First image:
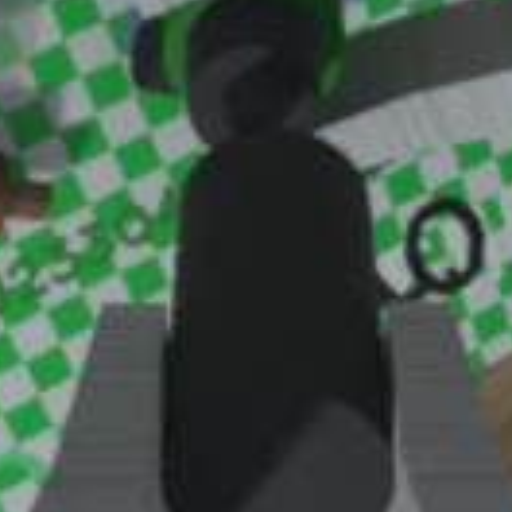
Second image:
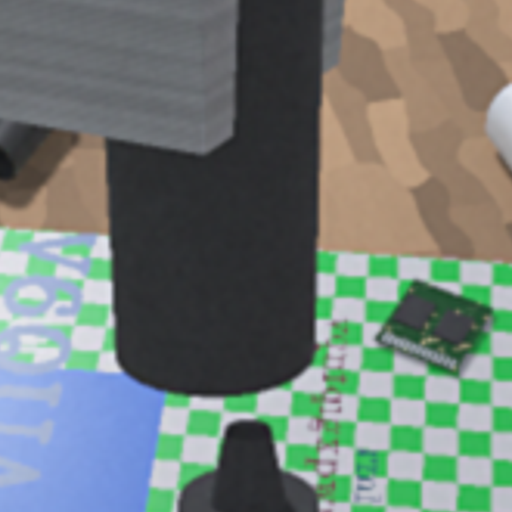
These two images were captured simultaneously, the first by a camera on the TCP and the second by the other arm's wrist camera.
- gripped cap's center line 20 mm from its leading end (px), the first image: (276,333)
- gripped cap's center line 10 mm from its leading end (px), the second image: (214,251)
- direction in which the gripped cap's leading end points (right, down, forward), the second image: [0.00, 0.88, 0.48]
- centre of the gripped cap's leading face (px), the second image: (215,354)
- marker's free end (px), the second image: (248,429)
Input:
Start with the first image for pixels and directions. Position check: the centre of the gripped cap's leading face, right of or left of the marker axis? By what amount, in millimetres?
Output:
2.1 mm right
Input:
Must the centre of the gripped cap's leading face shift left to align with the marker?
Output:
yes
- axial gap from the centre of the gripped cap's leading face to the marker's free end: 8.2 mm
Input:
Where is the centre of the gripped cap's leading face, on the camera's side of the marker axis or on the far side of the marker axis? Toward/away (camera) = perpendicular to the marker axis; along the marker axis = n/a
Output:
far side
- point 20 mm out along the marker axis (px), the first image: (252,258)
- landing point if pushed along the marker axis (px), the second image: (216,434)
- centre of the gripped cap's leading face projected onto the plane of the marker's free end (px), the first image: (274,164)
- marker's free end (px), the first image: (253,144)
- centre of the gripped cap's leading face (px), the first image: (274,209)
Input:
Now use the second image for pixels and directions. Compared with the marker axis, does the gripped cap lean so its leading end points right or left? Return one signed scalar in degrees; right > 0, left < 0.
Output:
0
